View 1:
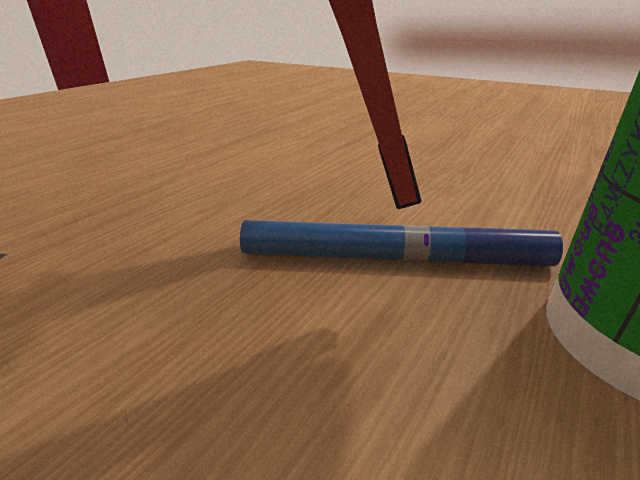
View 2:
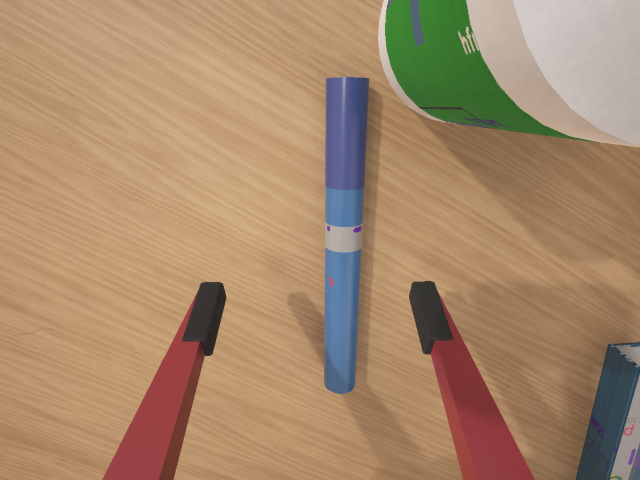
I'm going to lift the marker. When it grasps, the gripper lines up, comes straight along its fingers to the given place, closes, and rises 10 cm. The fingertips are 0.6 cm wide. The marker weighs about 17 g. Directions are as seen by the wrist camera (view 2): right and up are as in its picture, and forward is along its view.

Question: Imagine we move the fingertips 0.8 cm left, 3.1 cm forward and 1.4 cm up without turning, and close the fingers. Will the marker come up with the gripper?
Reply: Yes

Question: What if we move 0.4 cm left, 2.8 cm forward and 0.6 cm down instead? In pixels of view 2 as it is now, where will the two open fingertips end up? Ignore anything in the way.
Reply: (231, 294) and (383, 293)

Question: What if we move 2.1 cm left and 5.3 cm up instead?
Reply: (166, 138) and (351, 138)
